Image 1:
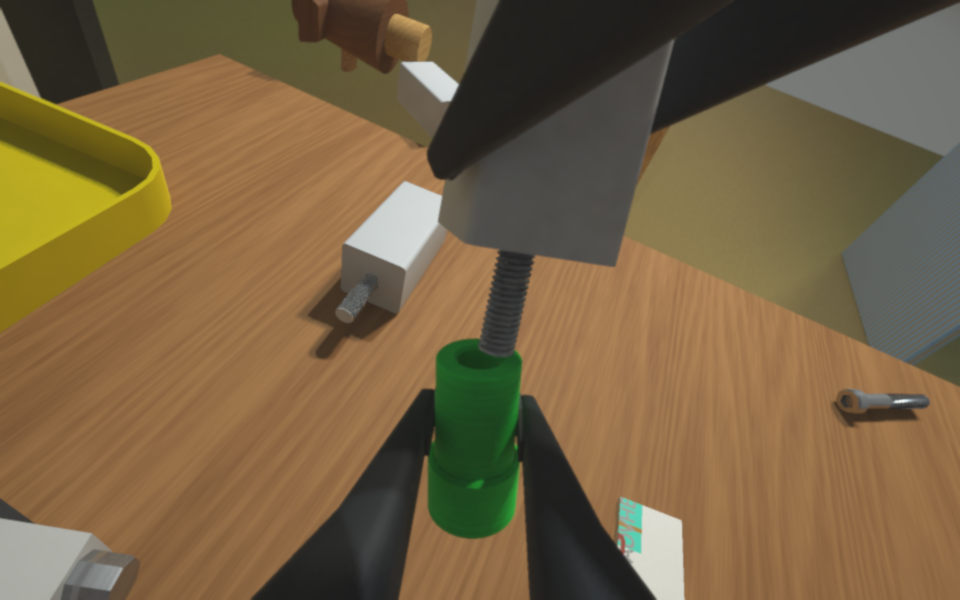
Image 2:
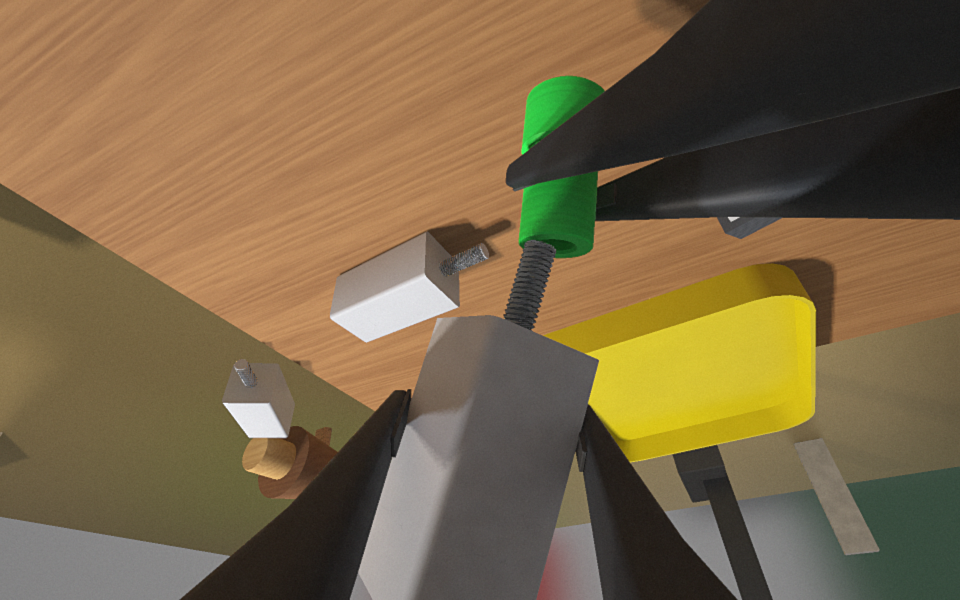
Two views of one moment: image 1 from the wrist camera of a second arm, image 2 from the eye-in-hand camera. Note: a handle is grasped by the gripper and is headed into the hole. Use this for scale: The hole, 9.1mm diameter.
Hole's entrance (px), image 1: [479, 356]
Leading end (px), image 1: [495, 350]
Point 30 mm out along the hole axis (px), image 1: [486, 212]
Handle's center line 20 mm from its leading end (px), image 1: [515, 257]
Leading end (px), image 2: [540, 246]
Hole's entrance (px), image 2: [555, 246]
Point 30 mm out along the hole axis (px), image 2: [545, 370]
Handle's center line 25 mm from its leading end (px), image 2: [511, 346]
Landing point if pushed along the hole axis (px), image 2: [541, 243]
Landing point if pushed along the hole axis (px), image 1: [495, 353]

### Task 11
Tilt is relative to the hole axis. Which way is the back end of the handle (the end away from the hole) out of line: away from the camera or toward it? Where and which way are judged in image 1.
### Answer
Away from the camera

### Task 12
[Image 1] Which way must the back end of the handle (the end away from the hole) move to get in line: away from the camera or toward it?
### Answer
Toward it

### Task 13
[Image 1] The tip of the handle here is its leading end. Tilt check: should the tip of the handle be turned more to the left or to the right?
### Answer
right

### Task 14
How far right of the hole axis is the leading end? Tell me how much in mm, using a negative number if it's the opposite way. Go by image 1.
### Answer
3

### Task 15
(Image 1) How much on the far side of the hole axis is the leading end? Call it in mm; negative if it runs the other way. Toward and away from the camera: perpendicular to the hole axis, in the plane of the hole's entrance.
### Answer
2
